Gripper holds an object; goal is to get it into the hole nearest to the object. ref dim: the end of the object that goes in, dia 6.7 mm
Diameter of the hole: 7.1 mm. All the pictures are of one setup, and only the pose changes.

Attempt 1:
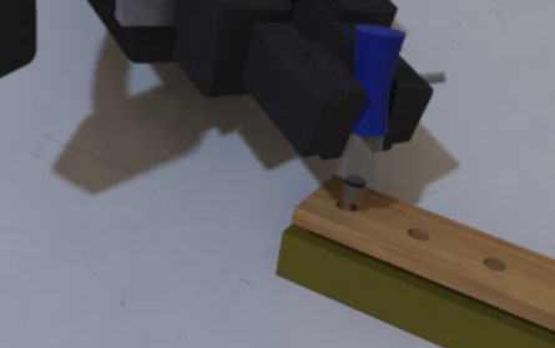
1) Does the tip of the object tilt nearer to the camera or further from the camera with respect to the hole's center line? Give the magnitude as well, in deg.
3° nearer
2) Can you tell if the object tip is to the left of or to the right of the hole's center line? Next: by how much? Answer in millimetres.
1 mm right

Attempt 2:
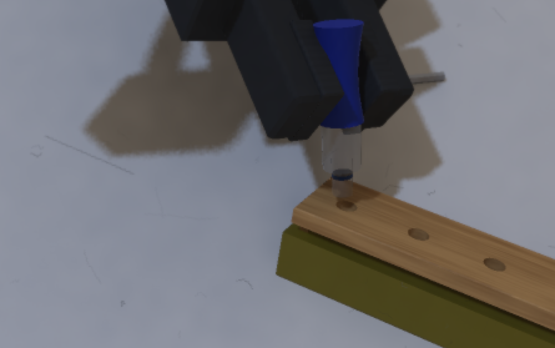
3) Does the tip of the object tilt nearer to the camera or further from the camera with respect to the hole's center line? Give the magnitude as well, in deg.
3° nearer
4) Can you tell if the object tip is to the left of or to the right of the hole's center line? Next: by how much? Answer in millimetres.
2 mm left

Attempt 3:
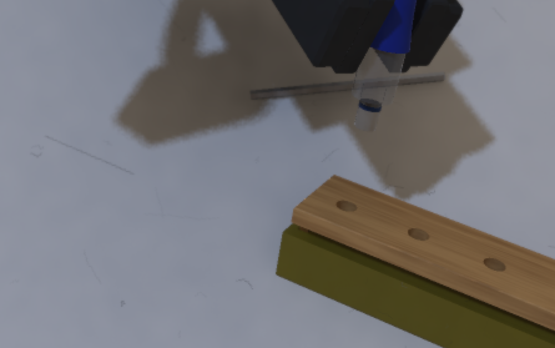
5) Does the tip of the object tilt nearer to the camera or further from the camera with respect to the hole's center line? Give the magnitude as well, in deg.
0°
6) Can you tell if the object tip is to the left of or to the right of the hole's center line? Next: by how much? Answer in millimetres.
0 mm

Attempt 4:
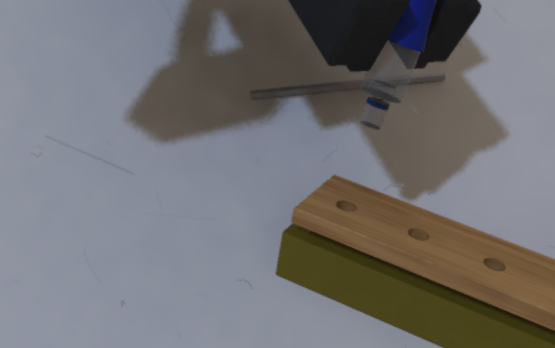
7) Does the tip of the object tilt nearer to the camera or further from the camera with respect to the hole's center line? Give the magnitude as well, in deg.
8° nearer
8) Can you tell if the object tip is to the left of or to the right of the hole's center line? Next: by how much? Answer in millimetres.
1 mm right

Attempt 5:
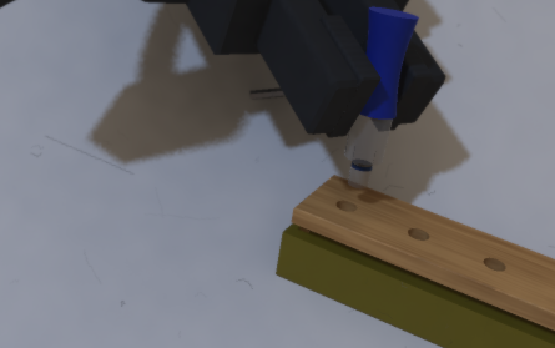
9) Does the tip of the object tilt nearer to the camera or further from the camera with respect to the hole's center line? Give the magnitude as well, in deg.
5° nearer
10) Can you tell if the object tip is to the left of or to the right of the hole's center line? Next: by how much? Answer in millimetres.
2 mm right

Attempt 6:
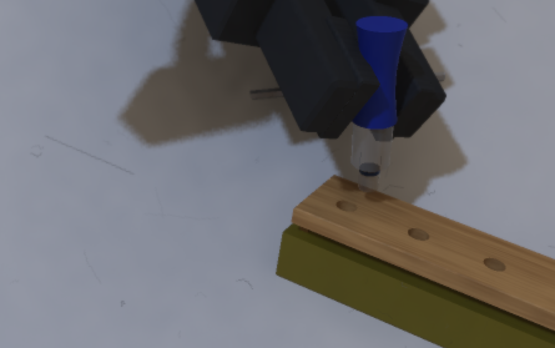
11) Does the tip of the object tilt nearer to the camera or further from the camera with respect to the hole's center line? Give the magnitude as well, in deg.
5° further
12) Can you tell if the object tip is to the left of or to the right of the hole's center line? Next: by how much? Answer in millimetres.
5 mm right

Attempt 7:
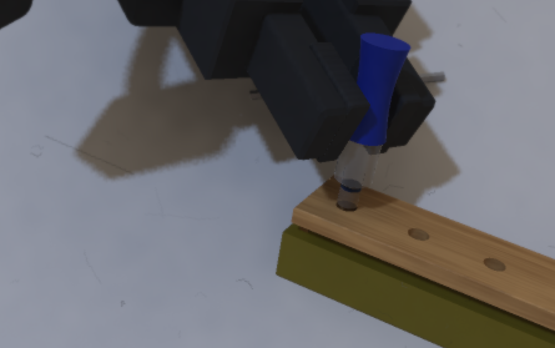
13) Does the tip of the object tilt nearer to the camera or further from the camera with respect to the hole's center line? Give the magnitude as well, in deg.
0°
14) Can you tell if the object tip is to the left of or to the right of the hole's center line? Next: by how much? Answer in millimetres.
0 mm

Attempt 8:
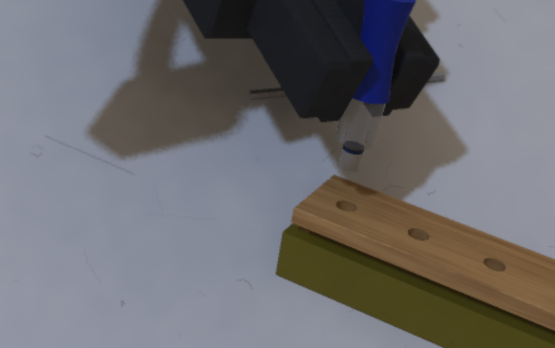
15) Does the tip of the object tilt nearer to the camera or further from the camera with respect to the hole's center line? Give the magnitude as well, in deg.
1° further
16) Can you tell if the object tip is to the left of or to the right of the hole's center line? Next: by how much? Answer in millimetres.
2 mm left
